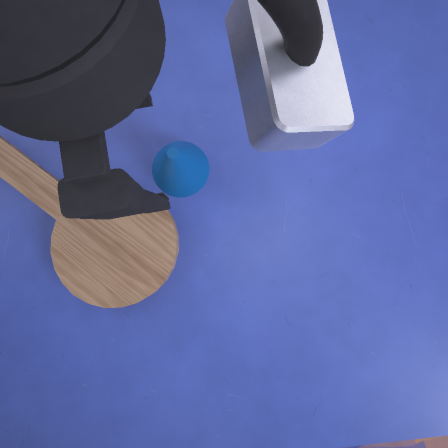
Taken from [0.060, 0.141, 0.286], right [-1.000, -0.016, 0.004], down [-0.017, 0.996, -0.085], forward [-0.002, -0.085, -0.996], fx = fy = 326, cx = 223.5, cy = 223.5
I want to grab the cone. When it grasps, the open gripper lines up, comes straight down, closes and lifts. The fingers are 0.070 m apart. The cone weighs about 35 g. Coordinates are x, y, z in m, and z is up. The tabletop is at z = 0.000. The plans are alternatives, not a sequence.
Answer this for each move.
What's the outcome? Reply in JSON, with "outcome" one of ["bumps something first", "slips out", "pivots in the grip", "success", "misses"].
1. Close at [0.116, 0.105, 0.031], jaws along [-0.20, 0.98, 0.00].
{"outcome": "misses"}
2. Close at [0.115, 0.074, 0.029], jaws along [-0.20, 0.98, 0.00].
{"outcome": "slips out"}
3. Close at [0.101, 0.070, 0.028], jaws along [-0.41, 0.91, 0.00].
{"outcome": "success"}
